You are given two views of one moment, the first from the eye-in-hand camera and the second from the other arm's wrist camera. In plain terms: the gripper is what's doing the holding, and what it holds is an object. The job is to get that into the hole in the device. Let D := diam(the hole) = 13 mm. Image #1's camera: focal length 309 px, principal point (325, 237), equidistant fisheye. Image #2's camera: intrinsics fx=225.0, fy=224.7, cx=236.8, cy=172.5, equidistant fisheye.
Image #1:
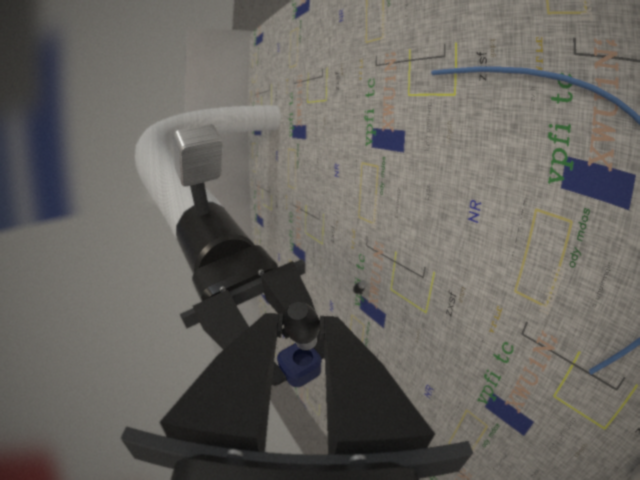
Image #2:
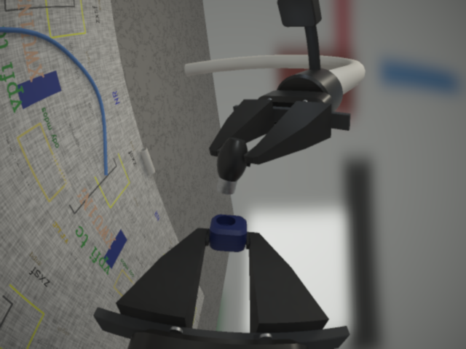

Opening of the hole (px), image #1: (302, 356)
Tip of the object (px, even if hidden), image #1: (306, 340)
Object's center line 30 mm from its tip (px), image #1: (298, 314)
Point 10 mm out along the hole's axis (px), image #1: (302, 348)
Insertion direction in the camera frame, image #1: [-0.02, 0.79, 0.62]
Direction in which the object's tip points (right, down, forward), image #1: [0.07, 0.70, 0.71]
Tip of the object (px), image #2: (225, 190)
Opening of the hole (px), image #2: (225, 220)
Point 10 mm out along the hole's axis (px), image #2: (226, 207)
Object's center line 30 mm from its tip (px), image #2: (236, 145)
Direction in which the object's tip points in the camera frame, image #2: [-0.23, 0.93, 0.27]
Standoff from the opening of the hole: 0.0207 m
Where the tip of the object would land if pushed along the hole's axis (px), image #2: (223, 218)
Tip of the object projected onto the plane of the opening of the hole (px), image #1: (307, 358)
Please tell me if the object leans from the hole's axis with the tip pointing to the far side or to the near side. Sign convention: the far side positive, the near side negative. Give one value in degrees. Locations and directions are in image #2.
-3
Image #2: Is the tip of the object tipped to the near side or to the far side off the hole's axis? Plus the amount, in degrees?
Near side, 3°
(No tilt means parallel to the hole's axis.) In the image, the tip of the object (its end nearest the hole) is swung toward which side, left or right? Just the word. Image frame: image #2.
left
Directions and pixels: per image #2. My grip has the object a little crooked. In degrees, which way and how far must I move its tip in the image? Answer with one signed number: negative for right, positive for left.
-9°
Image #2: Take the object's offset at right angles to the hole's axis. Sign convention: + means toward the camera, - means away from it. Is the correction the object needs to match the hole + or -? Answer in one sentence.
The correction is +.
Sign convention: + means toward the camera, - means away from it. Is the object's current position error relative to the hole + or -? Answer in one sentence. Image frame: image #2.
The error is -.
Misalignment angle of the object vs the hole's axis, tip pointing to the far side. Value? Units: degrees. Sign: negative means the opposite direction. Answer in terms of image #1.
7
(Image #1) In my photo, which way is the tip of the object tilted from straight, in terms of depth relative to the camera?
Away from the camera
